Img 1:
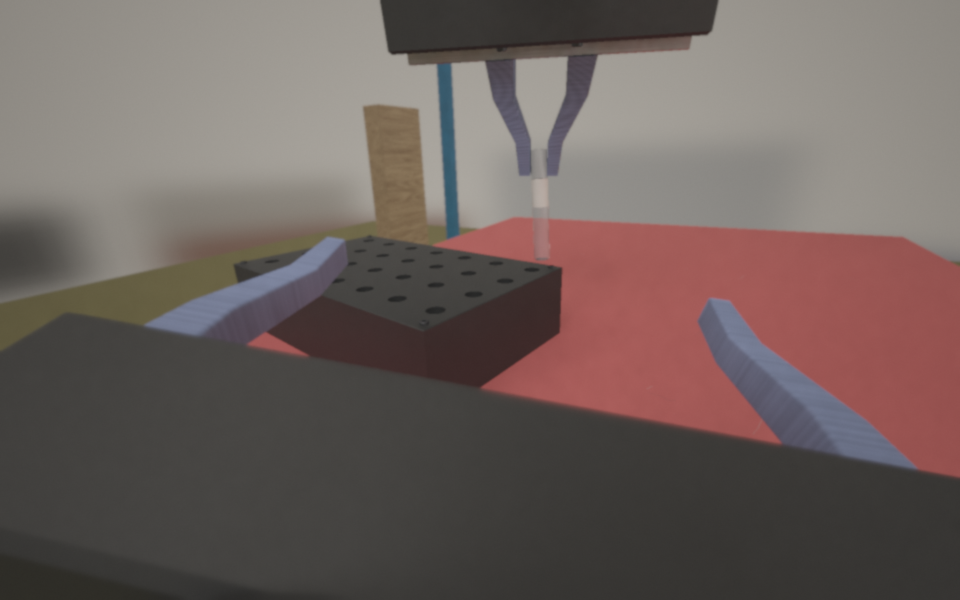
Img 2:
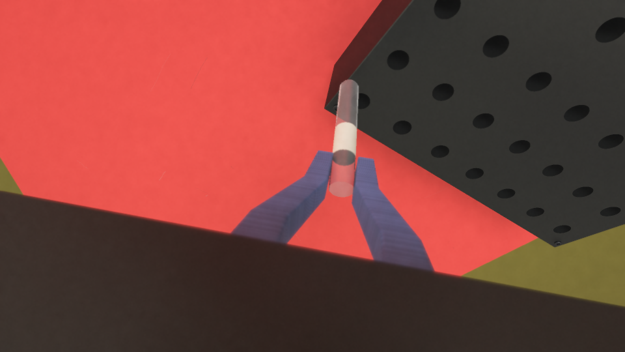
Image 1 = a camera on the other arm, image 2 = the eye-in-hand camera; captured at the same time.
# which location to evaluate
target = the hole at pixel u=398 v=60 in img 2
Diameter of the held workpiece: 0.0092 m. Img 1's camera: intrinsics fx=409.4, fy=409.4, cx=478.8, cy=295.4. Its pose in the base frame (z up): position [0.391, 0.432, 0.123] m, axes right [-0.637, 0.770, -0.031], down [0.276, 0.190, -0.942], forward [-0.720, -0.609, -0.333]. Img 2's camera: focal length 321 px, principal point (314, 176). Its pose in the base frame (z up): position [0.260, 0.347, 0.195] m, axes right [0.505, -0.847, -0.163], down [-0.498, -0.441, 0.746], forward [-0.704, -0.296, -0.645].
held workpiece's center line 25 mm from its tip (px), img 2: (346, 120)

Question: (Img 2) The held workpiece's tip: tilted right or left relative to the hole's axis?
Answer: left

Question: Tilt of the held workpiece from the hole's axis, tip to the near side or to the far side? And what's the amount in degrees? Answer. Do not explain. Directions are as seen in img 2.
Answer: 1.3° to the near side
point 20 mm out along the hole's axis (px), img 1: (504, 248)
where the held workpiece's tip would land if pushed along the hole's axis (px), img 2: (351, 74)
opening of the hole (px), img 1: (505, 280)
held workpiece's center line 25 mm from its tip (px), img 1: (540, 217)
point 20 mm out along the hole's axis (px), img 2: (398, 83)
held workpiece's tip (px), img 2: (349, 87)
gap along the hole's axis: 11.3 mm
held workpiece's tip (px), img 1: (541, 259)

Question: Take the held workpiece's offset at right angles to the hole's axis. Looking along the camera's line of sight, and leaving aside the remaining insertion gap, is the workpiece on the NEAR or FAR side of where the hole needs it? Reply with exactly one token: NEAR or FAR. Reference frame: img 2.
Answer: FAR

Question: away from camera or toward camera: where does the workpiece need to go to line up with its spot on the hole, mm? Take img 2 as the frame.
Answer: toward camera, 8.3 mm
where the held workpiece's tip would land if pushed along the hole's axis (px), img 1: (541, 276)

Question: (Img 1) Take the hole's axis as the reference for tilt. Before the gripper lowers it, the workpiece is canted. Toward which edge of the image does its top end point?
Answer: Left

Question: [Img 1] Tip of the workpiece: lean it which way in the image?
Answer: Left
